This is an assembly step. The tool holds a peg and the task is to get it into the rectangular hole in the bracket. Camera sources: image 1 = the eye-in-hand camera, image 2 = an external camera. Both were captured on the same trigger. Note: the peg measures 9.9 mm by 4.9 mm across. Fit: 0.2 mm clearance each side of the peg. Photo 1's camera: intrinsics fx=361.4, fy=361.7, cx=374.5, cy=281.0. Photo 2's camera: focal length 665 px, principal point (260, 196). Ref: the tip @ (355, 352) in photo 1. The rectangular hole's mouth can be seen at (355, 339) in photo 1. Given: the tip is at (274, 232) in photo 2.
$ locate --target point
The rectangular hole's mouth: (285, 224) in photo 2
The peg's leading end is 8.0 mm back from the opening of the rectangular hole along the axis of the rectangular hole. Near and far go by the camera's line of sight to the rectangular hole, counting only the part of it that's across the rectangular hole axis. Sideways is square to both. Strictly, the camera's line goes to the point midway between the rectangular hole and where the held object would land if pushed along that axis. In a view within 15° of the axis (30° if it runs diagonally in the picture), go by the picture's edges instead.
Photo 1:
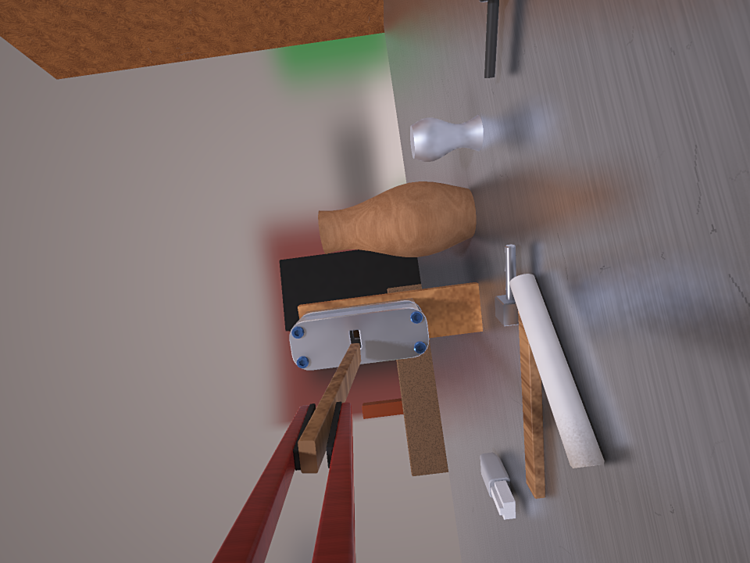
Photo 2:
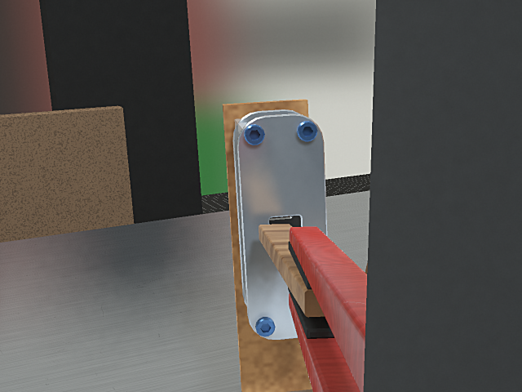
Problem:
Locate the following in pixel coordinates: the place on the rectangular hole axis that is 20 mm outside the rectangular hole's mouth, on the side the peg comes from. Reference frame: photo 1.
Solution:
(353, 351)
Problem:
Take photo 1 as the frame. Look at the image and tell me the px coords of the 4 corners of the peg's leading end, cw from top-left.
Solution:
(350, 343), (359, 343), (361, 361), (351, 362)
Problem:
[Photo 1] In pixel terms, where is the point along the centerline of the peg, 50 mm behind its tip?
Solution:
(335, 397)
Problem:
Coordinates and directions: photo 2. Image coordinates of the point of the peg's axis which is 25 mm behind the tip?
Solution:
(285, 245)
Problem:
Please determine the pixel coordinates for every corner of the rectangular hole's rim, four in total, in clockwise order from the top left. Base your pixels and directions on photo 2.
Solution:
(269, 218), (300, 215), (301, 231), (270, 233)
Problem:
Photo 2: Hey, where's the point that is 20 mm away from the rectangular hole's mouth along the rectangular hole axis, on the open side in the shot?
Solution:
(295, 240)
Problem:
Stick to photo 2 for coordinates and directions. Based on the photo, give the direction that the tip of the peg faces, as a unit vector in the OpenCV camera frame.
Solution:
[-0.10, -0.09, 0.99]
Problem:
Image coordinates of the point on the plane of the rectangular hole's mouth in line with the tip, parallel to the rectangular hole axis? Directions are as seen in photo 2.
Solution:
(271, 226)
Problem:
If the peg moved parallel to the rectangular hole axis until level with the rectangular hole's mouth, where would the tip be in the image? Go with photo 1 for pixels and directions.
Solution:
(356, 347)
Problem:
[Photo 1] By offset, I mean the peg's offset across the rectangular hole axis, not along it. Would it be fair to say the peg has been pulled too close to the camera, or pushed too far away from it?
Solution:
pushed
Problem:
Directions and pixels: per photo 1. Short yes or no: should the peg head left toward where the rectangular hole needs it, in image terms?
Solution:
Yes
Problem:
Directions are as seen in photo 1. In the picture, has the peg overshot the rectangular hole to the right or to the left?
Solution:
It has overshot to the right.
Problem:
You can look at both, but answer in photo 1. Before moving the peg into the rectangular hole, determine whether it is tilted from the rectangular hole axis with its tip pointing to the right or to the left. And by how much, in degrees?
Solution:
Right, 6 degrees
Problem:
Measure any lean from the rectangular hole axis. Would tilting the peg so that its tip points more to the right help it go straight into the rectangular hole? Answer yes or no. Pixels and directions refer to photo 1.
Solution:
no
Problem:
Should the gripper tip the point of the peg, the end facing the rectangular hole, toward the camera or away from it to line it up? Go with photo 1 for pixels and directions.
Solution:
Away from it
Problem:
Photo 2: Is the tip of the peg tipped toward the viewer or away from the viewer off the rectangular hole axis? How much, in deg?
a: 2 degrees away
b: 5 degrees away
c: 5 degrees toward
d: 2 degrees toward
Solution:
b
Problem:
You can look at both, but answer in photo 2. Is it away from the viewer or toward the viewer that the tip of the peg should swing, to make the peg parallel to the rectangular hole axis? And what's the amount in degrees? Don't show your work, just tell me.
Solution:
Toward, 5 degrees
